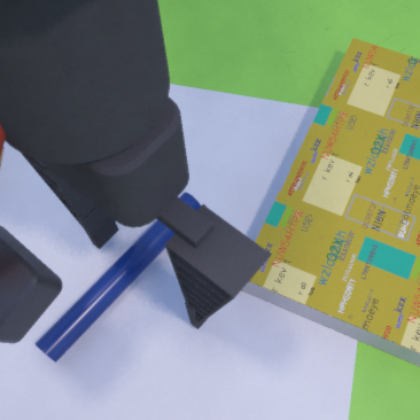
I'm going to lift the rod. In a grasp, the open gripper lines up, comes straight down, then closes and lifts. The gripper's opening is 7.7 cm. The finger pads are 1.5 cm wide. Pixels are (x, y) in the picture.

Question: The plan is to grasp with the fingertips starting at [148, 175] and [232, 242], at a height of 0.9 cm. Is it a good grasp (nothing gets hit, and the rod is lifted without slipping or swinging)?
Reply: Yes.
